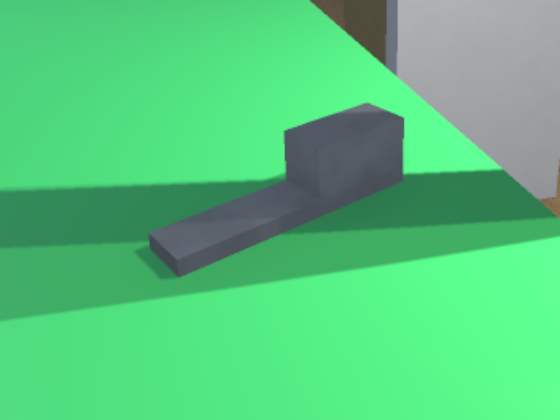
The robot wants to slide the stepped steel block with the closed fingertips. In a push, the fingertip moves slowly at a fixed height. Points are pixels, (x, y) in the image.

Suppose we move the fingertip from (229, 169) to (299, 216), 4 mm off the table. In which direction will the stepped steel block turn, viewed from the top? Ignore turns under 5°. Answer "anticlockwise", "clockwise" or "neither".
anticlockwise
